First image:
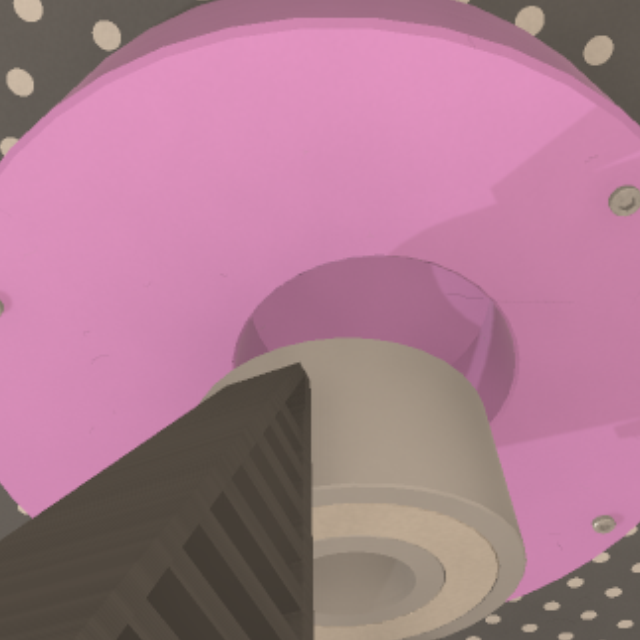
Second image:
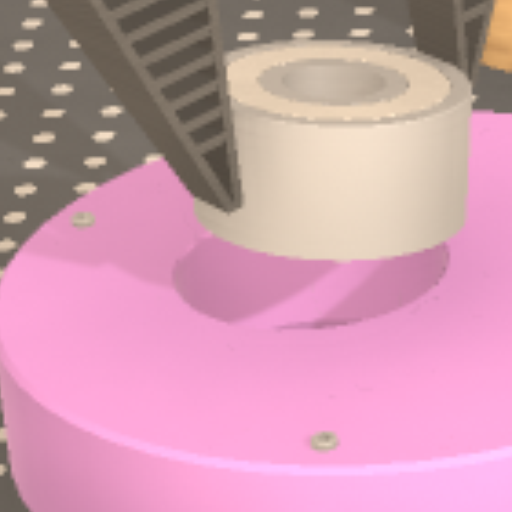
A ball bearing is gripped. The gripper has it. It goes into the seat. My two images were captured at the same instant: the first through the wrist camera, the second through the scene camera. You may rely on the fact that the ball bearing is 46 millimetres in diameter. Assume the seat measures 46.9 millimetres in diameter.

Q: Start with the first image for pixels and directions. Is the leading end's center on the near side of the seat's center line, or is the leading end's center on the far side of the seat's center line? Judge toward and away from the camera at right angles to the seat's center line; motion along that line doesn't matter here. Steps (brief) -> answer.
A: The first image: leading end at (338, 444), seat at (374, 379)
The second image: leading end at (330, 211), seat at (310, 264)
Let g be the gap along the axis, d the offset away from the first image's camera, and s the offset to the right in the first image
s ≈ -6.2 mm
In the first image it looks 9.7 mm out along the axis: 0.65 g + 0.76 d + 0.03 s = 9.7
In the second image it looks 4.1 mm across the axis (right is positive): 0.96 d - 0.28 s = 4.1
Solving: g = 12.3 mm, d = 2.5 mm
Answer: far side
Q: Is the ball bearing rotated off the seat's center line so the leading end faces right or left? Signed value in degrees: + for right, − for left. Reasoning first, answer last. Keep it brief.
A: Leading end at (338, 444)
20 mm back along its center line: (347, 564)
If it were straight, that would be at (339, 553)
The difference has a component of 7.8 px right
At about 7.51 px/mm, that's 7.8 / 7.51 = 1.0 mm
Its back end leans asin(1.0 / 20) = 3° that way, so its leading end points left
Answer: -3
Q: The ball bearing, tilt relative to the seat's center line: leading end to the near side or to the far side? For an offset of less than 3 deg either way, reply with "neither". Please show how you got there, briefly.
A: Leading end at (338, 444)
20 mm back along its center line: (347, 564)
If it were straight, that would be at (339, 553)
The difference has a component of 11.9 px to the far side
At about 4.61 px/mm, that's 11.9 / 4.61 = 2.6 mm
Its back end leans asin(2.6 / 20) = 7° that way, so its leading end points to the near side
Answer: near side
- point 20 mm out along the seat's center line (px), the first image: (381, 468)
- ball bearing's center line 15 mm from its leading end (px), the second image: (332, 127)
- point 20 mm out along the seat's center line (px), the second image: (301, 159)
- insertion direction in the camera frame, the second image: [0.06, 0.87, 0.48]
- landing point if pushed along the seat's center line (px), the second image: (335, 276)
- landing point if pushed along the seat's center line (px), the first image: (337, 391)
